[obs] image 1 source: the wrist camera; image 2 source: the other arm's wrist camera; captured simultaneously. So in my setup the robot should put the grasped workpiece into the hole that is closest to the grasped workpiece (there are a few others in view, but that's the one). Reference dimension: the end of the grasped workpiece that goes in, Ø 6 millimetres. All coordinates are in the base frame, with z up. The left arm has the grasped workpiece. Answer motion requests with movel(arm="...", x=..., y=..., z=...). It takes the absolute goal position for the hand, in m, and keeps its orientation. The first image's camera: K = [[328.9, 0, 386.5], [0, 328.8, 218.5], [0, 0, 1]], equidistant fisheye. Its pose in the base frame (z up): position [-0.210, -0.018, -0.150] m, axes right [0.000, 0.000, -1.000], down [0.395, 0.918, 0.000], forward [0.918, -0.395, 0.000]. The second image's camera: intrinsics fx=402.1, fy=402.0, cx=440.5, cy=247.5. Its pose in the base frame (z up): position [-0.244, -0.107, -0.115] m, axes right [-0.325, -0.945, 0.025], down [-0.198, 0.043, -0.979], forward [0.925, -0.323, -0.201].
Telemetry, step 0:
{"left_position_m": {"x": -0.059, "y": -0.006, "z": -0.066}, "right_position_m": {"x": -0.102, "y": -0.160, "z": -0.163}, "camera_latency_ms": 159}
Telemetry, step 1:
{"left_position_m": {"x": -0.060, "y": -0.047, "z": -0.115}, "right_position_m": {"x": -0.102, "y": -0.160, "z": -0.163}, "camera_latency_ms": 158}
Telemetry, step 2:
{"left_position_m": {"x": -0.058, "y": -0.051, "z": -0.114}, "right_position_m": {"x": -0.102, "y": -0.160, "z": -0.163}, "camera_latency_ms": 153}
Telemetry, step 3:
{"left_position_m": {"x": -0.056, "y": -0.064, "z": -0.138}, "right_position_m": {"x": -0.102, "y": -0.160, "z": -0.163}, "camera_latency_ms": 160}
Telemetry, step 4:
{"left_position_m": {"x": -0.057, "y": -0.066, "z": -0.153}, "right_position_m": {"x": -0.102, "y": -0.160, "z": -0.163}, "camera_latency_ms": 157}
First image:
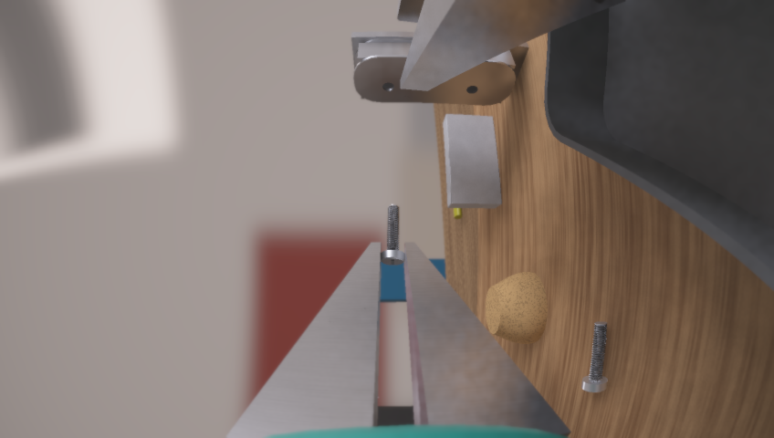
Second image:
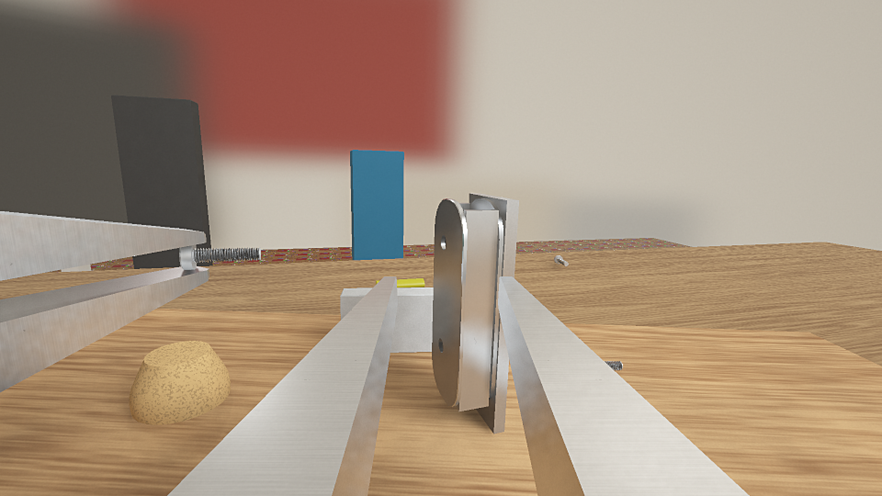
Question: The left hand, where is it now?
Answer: {"x": -0.057, "y": -0.066, "z": -0.153}
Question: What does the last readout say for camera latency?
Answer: 157 ms
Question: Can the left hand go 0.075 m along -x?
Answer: movel(arm="left", x=-0.132, y=-0.066, z=-0.153)
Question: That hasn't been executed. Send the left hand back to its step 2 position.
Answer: movel(arm="left", x=-0.058, y=-0.051, z=-0.114)
